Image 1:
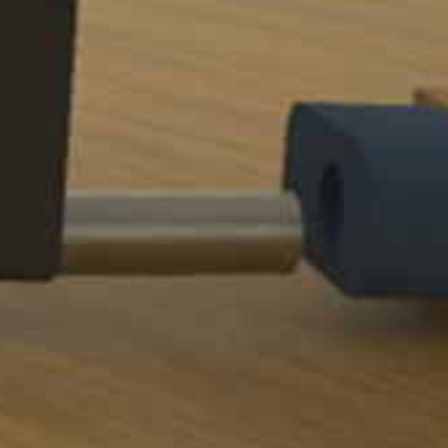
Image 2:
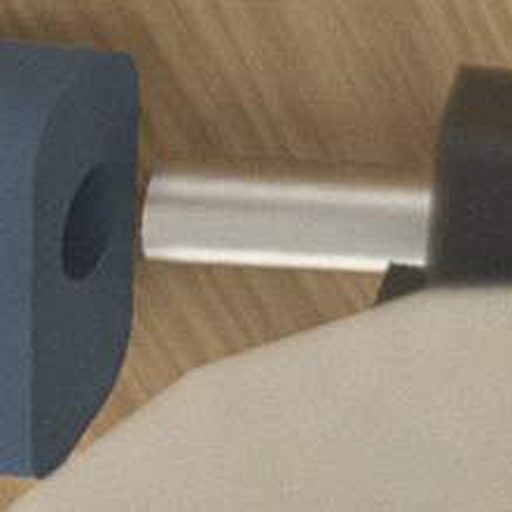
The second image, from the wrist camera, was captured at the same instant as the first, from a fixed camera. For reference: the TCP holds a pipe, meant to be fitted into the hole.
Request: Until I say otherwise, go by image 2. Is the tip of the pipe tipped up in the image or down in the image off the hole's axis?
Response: Down
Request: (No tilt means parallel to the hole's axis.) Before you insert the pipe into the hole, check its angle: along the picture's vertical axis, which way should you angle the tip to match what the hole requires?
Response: Up
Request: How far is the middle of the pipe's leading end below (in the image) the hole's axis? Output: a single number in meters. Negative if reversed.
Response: -0.0025
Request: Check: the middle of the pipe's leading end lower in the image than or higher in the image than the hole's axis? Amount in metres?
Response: Higher, 0.0025 m
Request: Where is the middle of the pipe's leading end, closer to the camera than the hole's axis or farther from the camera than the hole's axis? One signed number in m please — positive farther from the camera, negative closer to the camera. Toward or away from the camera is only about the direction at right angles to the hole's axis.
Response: 0.0041
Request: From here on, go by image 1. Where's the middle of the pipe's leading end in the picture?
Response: (289, 233)
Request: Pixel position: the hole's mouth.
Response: (330, 204)
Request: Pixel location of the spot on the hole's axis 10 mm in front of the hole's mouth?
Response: (270, 202)
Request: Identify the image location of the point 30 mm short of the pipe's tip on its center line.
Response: (108, 233)
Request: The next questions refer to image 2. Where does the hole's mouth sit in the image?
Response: (91, 220)
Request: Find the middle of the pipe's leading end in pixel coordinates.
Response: (164, 205)
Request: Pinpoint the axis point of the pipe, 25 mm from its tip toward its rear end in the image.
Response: (371, 217)
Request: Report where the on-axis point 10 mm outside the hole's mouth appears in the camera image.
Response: (177, 229)
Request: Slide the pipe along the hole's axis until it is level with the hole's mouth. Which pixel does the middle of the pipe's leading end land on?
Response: (110, 200)
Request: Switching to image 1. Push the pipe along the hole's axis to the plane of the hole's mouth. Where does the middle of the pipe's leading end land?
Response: (328, 233)
